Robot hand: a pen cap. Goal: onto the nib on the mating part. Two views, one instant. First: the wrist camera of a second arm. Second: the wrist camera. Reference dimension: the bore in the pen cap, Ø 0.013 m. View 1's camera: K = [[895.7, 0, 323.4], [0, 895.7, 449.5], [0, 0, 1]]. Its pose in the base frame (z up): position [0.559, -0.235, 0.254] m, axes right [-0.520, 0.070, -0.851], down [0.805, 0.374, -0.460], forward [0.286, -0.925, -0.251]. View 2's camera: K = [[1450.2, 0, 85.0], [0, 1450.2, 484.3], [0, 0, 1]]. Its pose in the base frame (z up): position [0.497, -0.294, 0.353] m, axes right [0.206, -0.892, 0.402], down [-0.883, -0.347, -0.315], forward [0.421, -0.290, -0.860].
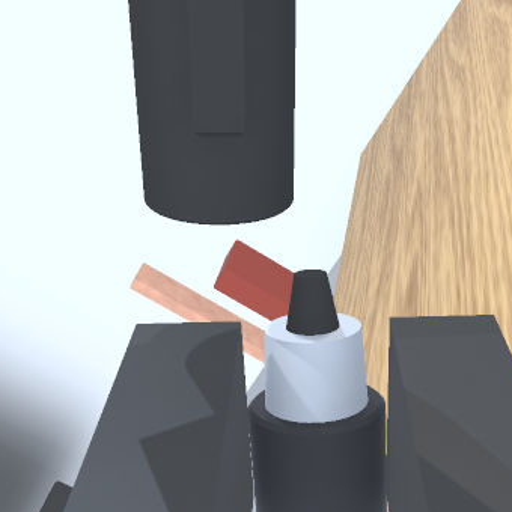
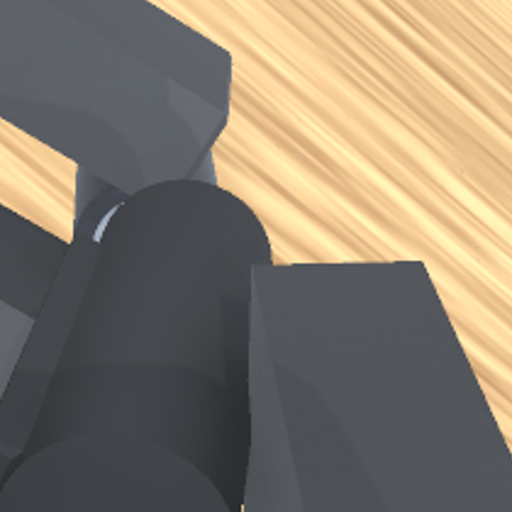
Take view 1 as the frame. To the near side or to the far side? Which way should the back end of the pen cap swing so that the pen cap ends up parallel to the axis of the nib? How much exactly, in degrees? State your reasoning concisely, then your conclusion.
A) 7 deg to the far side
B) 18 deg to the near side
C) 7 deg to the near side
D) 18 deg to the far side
If it were straight, the pen cap would be seen about 79° from end-on
It's seen about 72° from end-on
Its back end leans 79 - 72 = 7° to the near side, so its leading end points to the far side
Final answer: A
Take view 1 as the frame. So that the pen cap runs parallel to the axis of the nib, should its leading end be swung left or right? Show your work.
Leading end at (219, 200)
10 mm back along its center line: (216, 100)
If it were straight, that would be at (210, 98)
The difference has a component of 6.2 px right
At about 10.09 px/mm, that's 6.2 / 10.09 = 0.6 mm
Its back end leans asin(0.6 / 10) = 3° that way, so its leading end points left
Final answer: right
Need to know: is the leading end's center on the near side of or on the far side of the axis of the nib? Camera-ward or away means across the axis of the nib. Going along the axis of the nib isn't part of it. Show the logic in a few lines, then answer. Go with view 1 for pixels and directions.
View 1: leading end at (219, 200), nib at (310, 273)
View 2: leading end at (184, 262), nib at (154, 313)
Let g be the gap along the axis, d the offset away from view 1's camera, and s the offset to the right in view 1
s ≈ -9.3 mm
In view 1 it looks 8.0 mm out along the axis: 0.96 g + 0.26 d + 0.01 s = 8.0
In view 2 it looks 3.0 mm across the axis (right is positive): 0.85 d - 0.52 s = 3.0
Solving: g = 9.0 mm, d = -2.2 mm
Final answer: near side
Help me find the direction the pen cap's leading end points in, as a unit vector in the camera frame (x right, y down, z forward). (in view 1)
[-0.03, 0.83, 0.55]
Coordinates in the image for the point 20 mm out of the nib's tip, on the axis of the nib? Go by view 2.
(160, 413)
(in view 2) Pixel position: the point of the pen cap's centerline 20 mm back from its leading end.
(159, 363)
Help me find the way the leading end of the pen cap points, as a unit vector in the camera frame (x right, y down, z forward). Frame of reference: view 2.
[0.16, -0.52, 0.84]
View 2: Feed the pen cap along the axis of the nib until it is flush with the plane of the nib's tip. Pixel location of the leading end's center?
(180, 224)
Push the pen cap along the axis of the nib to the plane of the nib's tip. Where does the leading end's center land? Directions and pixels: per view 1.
(227, 283)
